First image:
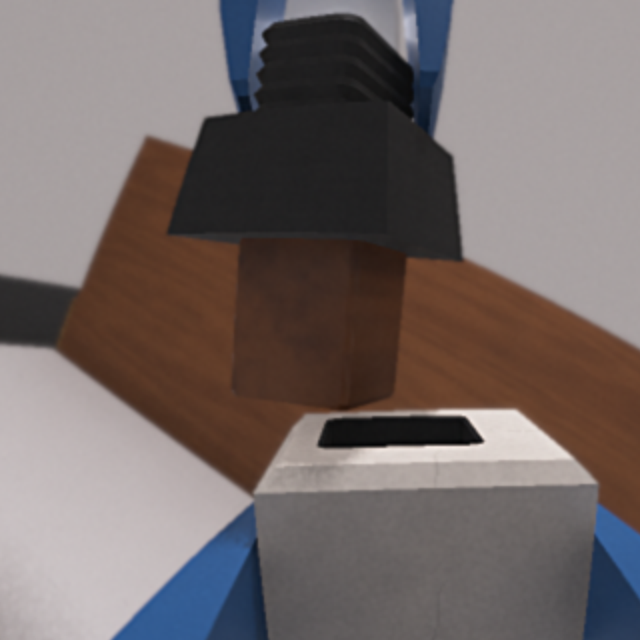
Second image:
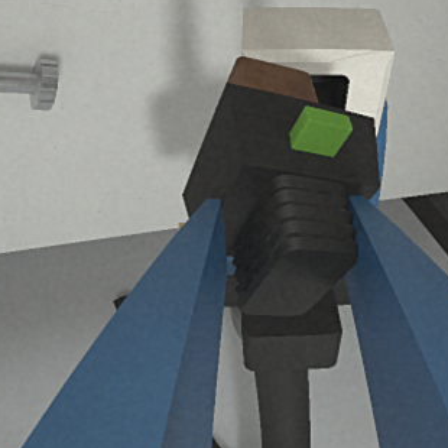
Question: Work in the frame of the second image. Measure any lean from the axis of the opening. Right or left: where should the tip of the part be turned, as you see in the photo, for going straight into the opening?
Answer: right

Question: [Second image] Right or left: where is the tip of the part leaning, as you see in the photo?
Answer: left

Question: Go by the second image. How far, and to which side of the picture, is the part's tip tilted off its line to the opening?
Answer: 6° to the left

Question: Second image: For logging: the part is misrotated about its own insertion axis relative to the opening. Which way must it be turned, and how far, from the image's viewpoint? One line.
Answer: counterclockwise 23 degrees

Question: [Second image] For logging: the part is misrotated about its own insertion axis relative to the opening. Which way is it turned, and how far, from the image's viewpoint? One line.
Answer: clockwise 23 degrees

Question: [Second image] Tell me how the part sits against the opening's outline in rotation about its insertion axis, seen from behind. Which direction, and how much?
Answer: Clockwise, 23 degrees

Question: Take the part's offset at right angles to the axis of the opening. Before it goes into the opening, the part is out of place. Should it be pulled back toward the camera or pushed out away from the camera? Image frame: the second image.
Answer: Pushed out

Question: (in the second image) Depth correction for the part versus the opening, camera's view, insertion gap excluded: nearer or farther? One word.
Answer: farther

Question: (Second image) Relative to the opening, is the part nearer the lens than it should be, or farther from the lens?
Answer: Nearer

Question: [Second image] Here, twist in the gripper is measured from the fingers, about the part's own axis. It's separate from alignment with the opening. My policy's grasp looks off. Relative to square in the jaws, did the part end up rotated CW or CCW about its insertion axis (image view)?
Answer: CW

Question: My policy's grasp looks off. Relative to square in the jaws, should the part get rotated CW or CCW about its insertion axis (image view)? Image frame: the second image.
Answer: CCW

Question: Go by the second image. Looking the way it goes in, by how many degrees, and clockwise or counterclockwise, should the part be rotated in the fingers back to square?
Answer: It should be rotated 23° counterclockwise back to square.

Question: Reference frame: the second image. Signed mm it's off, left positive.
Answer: 12 mm

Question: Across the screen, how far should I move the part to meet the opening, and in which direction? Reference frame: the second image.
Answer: 12 mm to the right

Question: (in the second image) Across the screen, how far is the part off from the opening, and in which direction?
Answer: 12 mm to the left
